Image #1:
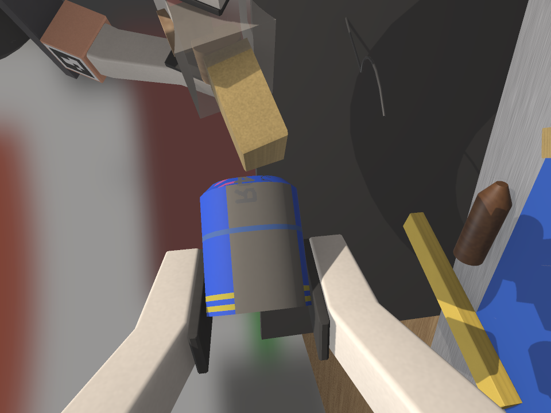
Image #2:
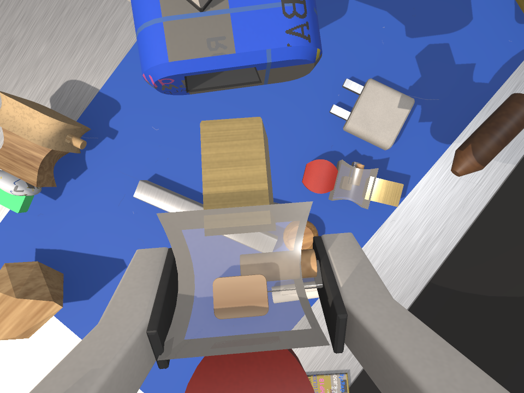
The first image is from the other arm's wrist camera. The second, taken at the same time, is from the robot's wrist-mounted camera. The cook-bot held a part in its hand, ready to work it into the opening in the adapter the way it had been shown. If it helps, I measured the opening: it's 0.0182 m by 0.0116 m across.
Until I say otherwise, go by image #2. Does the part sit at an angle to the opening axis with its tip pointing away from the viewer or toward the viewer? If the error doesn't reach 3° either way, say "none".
away
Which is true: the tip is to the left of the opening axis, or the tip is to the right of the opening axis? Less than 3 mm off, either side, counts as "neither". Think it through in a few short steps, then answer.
Tip at [232, 128], opening at [222, 80]
Gap along the axis ≈ 10.7 mm
Pushed straight in, it lands at [226, 85]
Its miss has a component of 3.3 px to the right
Scale that way ≈ 4.13 px/mm
Offset = 3.3 / 4.13 = 0.8 mm
=> neither
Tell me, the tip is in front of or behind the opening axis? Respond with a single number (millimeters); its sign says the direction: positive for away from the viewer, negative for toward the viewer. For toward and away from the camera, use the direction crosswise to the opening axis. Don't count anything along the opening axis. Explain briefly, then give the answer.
Image #2: tip at [232, 128], opening at [222, 80]
Image #1: tip at [265, 155], opening at [250, 198]
Let g be the gap along the axis, d the offset away from image #2's camera, and s the offset to the right in image #2
s ≈ 0.8 mm
In image #2 it looks 11.6 mm out along the axis: 0.96 g + 0.29 d = 11.6
In image #1 it looks 4.7 mm across the axis (right is positive): 1.0 d + 0.06 s = 4.7
Solving: g = 10.7 mm, d = 4.7 mm
=> 4.7
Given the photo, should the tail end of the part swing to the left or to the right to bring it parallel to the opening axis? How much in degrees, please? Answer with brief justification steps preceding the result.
Tip at [232, 128]
50 mm back along its center line: [246, 341]
If it were straight, that would be at [260, 322]
The difference has a component of 15.5 px to the left
At about 4.24 px/mm, that's 15.5 / 4.24 = 3.7 mm
Its tail end leans asin(3.7 / 50) = 4° that way, so its tip points to the right
=> 4° right
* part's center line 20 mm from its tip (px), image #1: [236, 86]
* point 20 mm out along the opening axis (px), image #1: [242, 122]
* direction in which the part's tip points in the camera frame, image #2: [-0.08, -0.97, 0.24]
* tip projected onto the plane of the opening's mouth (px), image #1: [269, 197]
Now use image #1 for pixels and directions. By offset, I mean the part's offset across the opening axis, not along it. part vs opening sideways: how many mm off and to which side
4.7 mm, right
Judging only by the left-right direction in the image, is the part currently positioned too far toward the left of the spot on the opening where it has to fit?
No
